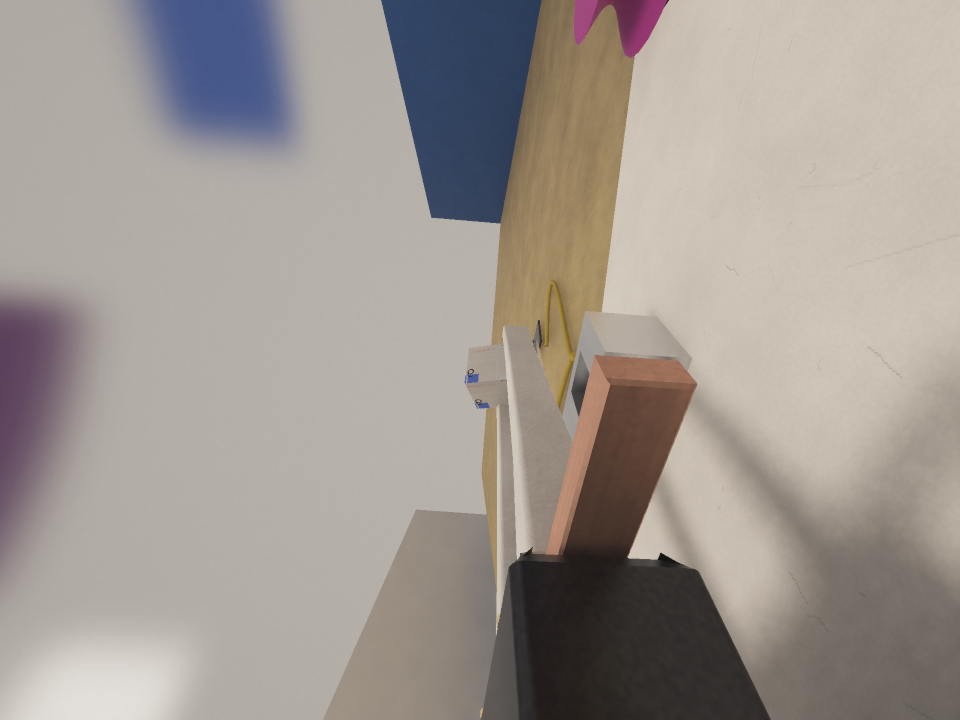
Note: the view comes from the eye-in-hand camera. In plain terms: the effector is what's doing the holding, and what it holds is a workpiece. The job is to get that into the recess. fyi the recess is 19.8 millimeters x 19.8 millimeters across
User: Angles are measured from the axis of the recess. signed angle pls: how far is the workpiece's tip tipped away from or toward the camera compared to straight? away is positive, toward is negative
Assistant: -16°
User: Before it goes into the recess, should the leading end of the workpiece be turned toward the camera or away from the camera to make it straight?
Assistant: away
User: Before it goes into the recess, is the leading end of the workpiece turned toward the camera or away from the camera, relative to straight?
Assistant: toward
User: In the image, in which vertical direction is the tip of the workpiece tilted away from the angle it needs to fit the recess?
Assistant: Up
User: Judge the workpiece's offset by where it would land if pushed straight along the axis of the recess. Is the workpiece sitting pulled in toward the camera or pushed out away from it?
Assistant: Pushed out away from the camera, 2 mm.
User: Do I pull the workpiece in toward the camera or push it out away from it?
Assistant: Pull it in toward the camera, 2 mm.
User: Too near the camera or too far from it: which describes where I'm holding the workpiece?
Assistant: Too far from it.
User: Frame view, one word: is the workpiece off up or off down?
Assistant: up
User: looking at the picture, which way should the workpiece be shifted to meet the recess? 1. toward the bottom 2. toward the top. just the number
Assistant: 1
